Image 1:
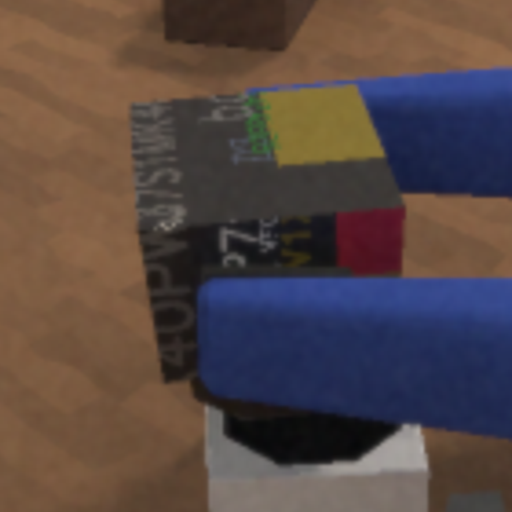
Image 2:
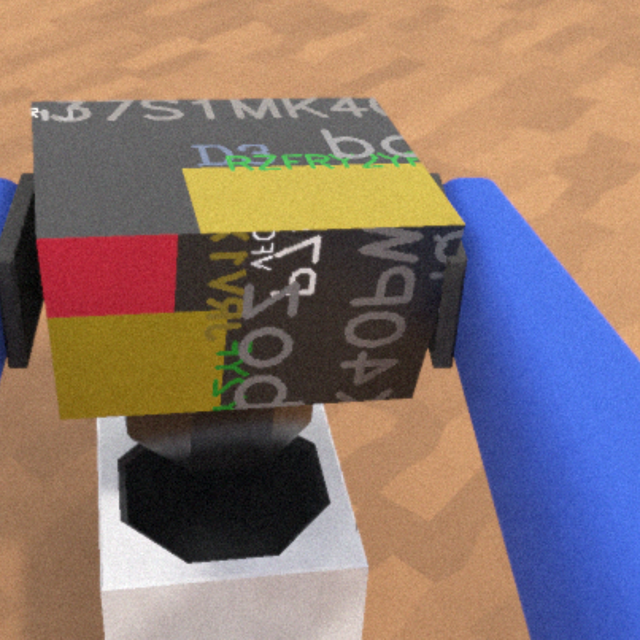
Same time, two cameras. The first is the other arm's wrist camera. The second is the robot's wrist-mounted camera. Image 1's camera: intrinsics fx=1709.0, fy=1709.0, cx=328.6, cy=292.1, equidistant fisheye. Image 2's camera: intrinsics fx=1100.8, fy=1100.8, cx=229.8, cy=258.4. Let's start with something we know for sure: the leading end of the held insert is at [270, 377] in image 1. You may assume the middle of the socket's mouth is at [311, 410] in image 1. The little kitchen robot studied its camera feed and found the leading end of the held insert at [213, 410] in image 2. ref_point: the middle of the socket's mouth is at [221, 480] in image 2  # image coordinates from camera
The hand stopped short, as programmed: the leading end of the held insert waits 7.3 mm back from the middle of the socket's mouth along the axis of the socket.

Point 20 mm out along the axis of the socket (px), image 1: [311, 309]
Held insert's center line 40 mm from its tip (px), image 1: [256, 152]
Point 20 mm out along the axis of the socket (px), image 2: [220, 371]
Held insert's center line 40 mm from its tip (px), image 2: [229, 160]
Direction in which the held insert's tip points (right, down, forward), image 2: [-0.06, 0.86, 0.51]
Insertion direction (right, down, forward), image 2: [0.00, 0.84, 0.55]
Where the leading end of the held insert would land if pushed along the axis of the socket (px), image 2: [214, 448]
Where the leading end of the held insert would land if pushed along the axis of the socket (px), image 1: [270, 413]
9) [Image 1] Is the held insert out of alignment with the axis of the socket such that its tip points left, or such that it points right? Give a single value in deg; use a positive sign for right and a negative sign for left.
2
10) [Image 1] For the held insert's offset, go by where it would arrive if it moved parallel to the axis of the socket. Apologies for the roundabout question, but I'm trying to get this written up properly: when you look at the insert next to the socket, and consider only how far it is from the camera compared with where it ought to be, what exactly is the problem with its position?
It's too close to the camera
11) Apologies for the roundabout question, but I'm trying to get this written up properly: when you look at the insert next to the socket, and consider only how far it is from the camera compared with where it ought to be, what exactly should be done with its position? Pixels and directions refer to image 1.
Move it farther from the camera
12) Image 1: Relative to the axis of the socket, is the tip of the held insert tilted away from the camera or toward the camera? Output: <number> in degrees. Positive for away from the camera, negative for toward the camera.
-3
